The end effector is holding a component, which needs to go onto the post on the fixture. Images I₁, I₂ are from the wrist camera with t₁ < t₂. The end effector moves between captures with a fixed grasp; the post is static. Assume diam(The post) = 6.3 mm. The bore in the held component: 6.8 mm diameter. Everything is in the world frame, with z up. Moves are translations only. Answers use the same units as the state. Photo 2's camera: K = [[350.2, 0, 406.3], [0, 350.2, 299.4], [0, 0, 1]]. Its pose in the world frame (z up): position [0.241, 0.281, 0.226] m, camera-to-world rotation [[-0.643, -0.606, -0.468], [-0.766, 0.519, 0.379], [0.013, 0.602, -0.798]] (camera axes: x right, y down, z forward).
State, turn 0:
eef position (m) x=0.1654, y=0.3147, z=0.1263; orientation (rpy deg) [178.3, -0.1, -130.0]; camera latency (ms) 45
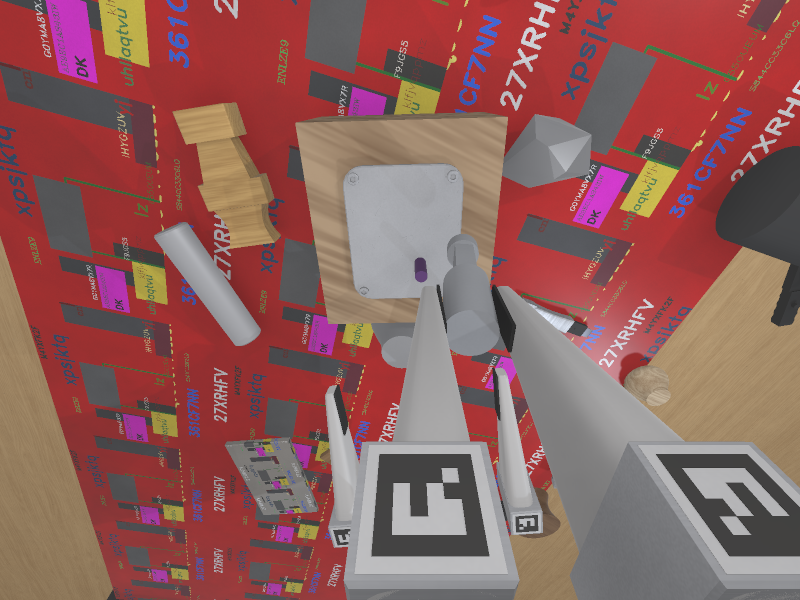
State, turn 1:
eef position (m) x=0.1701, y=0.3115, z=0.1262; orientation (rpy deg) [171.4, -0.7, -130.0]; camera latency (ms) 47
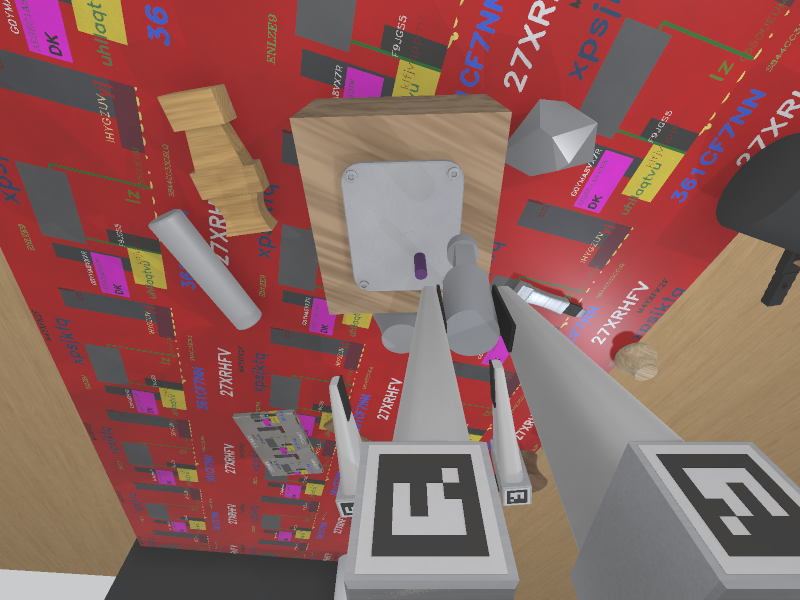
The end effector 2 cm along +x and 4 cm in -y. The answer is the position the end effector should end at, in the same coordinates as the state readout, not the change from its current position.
x=0.1901, y=0.2715, z=0.1262
